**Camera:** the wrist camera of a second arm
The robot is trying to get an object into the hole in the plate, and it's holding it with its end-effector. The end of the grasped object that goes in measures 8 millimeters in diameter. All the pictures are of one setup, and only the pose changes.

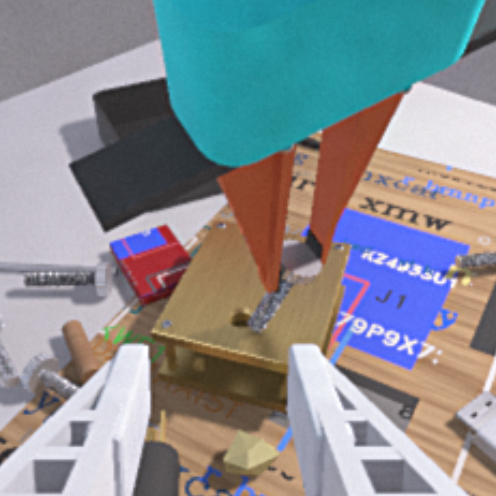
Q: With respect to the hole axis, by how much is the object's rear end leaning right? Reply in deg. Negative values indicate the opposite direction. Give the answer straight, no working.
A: 21
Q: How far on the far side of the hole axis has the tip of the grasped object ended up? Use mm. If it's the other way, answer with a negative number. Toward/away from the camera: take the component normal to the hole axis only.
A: -6
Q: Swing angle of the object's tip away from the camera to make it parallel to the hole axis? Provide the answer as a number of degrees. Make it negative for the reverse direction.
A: -6
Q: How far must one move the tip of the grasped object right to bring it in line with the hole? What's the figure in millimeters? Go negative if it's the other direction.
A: -7
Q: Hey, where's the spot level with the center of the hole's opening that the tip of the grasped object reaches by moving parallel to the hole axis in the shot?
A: [256, 327]

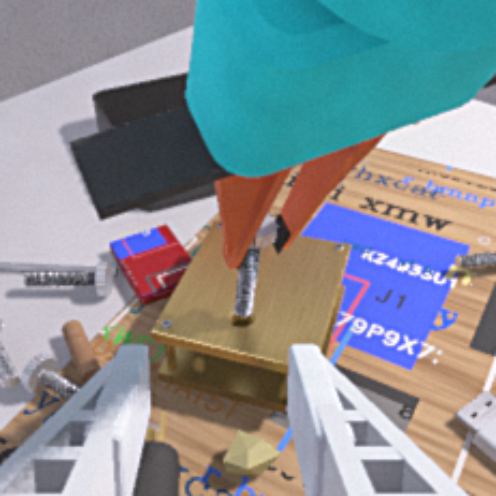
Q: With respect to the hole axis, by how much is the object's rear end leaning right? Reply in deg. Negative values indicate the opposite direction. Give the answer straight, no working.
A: 6
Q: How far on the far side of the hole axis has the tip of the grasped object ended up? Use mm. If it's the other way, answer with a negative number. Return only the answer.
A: -3
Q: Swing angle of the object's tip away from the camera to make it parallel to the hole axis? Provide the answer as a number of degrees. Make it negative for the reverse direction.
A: 4
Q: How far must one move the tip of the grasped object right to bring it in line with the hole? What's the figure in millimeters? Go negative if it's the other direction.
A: -1
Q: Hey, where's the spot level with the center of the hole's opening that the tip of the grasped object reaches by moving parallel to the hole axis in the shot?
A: [242, 321]
